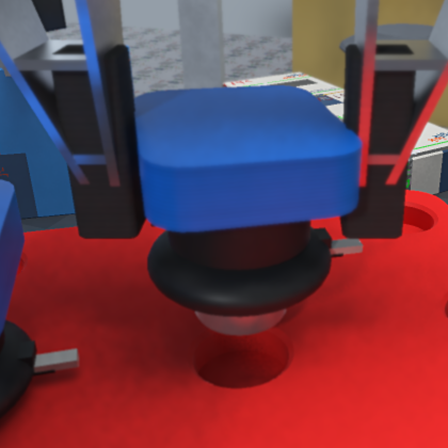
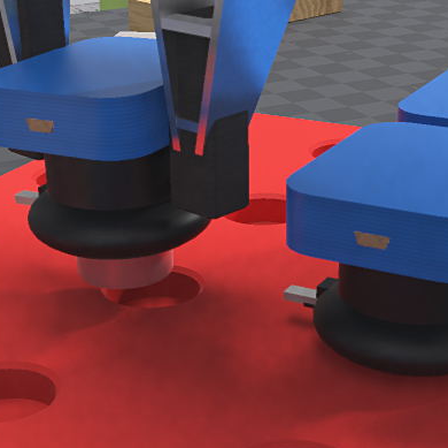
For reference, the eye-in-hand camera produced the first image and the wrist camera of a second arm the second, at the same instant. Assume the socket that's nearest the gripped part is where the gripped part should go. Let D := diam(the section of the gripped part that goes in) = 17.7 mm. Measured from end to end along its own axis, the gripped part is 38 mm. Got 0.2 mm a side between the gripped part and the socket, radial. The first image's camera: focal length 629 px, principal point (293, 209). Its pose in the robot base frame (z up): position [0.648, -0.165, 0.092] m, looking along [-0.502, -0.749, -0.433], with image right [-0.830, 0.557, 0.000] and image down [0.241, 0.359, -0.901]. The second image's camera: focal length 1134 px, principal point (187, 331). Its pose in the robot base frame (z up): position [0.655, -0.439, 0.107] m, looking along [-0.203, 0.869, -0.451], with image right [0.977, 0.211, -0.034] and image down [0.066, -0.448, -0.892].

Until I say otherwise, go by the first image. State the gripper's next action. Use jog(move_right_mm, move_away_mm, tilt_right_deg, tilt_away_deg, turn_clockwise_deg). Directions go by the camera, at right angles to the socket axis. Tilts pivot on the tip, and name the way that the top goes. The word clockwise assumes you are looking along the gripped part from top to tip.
jog(-0.4, -6.6, -1, 0, 0)
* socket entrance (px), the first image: (240, 351)
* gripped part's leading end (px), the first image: (241, 308)
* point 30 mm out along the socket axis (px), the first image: (234, 207)
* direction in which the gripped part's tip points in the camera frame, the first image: [-0.02, 0.90, 0.43]
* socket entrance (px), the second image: (152, 285)
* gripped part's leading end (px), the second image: (126, 270)
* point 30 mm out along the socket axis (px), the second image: (144, 132)
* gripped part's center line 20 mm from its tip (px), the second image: (117, 166)
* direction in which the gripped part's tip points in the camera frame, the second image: [0.05, 0.90, 0.44]
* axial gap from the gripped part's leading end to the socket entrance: 0.52 cm
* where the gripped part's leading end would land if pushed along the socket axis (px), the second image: (127, 296)
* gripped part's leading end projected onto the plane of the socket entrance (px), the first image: (242, 330)
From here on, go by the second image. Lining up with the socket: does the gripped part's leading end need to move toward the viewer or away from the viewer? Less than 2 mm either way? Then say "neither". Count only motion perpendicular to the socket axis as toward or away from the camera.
away
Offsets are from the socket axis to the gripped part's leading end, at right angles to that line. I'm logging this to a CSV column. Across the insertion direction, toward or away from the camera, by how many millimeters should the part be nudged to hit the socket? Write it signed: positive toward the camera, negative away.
-4.4
